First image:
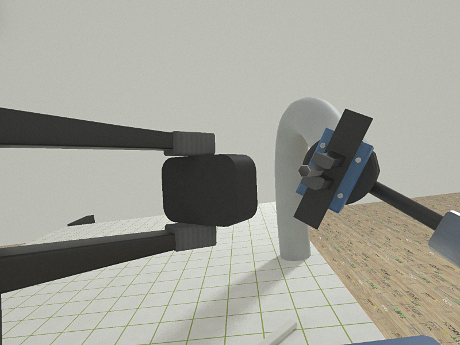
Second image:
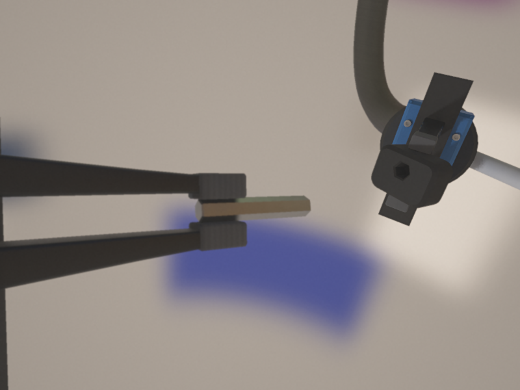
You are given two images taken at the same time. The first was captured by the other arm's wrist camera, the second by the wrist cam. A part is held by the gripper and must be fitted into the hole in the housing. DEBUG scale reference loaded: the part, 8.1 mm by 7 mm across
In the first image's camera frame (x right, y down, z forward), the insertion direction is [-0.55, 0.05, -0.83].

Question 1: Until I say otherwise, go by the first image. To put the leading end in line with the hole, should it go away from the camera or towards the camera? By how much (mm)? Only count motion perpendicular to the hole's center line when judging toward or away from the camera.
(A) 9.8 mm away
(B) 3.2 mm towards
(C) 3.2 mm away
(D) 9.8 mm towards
A

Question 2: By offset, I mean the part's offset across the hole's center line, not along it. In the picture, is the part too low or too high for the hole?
It's too high in the picture.

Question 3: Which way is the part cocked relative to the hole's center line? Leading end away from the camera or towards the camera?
towards

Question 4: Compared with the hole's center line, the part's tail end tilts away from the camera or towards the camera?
away
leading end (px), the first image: [304, 170]
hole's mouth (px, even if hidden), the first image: [221, 193]
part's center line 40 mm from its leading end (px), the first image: [317, 170]
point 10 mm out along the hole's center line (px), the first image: [234, 191]
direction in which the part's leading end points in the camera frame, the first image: [-0.46, 0.02, -0.89]
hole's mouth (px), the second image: [401, 170]
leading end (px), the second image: [305, 205]
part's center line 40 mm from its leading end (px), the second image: [208, 210]
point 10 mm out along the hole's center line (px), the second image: [390, 171]
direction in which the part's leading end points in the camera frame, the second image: [0.87, -0.02, 0.50]
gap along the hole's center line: 73.2 mm
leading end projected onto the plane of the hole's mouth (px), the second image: [412, 188]
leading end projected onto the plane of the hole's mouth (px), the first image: [240, 178]

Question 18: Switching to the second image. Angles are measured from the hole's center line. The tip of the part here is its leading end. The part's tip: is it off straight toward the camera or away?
Toward, by 5°.

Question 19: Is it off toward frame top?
No

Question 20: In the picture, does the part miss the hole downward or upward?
It misses downward in the picture.

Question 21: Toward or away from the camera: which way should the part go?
Away from the camera

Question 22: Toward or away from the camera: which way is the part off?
Toward the camera

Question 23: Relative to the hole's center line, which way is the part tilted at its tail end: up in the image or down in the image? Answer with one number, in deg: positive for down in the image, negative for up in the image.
-5

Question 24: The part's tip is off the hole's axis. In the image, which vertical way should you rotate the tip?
Up
